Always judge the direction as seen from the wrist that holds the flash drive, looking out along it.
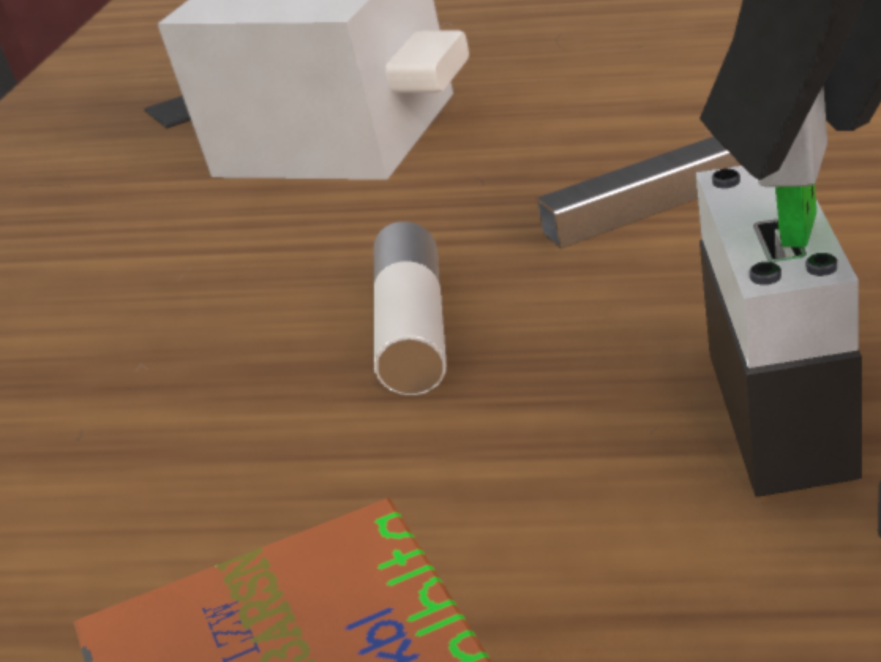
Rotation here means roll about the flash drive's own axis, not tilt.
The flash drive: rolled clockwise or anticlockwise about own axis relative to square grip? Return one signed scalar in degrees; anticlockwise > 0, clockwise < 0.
+31.7

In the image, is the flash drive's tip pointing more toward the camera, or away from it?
Away

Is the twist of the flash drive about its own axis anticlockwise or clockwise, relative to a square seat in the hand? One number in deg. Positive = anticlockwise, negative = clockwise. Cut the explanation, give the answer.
+31.7
